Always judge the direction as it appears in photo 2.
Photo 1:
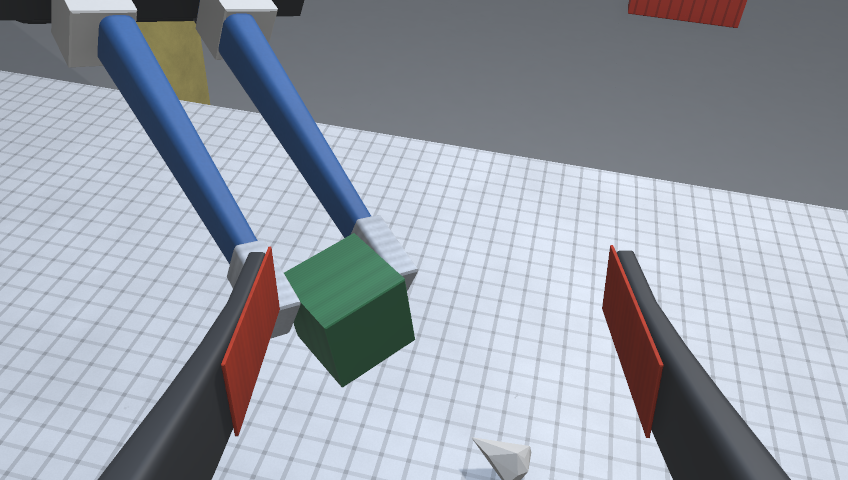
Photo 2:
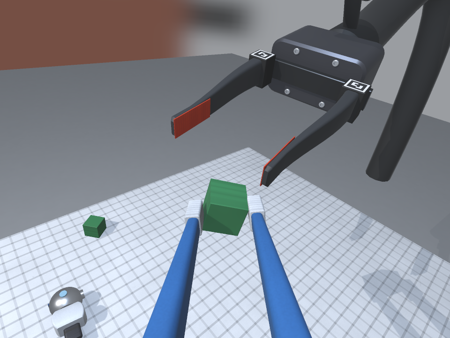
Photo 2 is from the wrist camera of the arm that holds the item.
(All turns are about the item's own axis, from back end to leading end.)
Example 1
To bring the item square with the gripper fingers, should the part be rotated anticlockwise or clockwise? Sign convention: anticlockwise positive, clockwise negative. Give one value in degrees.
20

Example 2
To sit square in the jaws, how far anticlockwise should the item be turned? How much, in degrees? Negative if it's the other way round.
20
